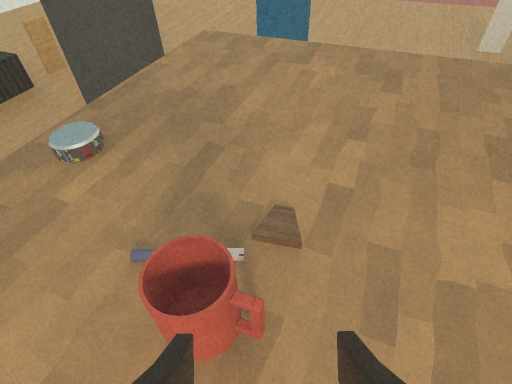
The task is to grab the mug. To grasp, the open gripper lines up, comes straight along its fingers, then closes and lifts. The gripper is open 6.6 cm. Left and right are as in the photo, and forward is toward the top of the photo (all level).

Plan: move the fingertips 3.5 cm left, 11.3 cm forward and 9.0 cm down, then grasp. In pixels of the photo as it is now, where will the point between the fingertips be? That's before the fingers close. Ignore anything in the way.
[225, 259]

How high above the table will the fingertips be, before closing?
8.9 cm

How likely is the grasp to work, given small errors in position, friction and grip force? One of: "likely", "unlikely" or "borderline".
likely

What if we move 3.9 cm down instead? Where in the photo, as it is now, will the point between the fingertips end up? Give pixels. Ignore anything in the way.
[265, 382]

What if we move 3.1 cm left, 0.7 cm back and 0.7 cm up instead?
[194, 370]
